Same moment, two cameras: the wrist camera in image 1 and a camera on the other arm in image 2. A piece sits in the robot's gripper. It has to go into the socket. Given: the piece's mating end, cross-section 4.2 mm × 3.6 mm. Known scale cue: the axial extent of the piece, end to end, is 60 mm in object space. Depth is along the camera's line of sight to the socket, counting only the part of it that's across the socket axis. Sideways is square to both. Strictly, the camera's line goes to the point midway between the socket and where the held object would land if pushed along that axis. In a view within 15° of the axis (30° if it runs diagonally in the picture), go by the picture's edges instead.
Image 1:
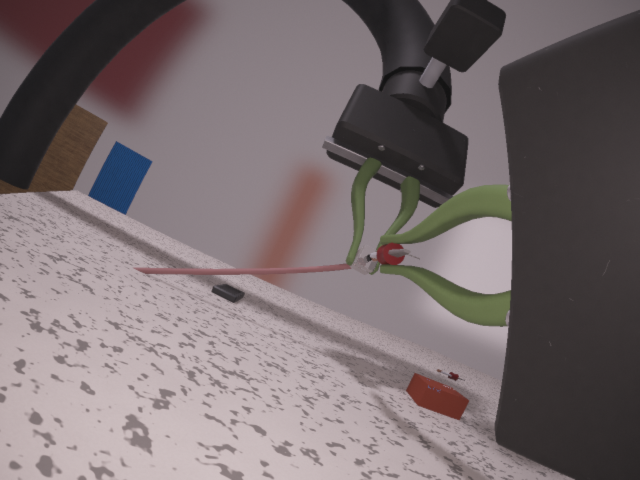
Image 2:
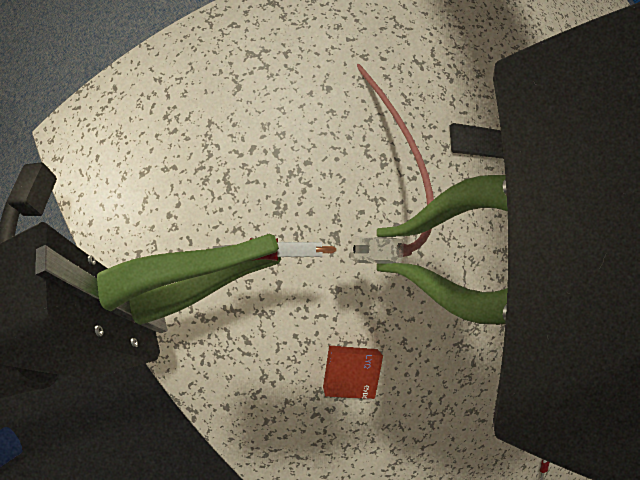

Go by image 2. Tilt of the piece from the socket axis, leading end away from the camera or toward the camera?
Toward
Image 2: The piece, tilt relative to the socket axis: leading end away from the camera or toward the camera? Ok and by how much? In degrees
Toward, 6 degrees
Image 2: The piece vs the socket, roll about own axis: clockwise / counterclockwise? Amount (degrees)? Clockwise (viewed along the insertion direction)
Hard to tell from this view: somewhere between 2 degrees counterclockwise and 38 degrees counterclockwise. I'd look again from closer, or from another side.
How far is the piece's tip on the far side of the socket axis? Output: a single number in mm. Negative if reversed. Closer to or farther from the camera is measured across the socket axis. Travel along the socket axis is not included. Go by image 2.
1.3
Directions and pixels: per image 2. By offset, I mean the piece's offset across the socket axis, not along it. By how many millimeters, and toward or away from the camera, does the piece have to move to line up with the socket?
1.3 mm toward the camera.
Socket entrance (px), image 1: (369, 257)
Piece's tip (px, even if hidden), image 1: (373, 257)
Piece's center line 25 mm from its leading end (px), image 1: (384, 255)
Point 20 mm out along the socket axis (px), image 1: (378, 252)
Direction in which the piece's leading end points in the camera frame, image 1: [-0.09, 0.07, 0.99]
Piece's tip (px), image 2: (336, 249)
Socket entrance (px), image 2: (354, 249)
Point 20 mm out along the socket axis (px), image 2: (313, 248)
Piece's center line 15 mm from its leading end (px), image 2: (305, 249)
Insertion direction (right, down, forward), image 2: [0.98, 0.02, 0.20]
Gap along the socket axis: 8.7 mm
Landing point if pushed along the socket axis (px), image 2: (353, 250)
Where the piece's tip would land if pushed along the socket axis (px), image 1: (369, 259)
